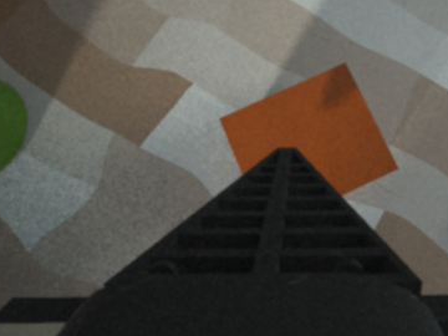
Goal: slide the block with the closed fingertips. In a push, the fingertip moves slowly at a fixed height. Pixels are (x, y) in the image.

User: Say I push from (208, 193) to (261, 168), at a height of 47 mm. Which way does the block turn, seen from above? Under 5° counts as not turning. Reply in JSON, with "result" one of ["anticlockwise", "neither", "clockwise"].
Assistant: {"result": "neither"}
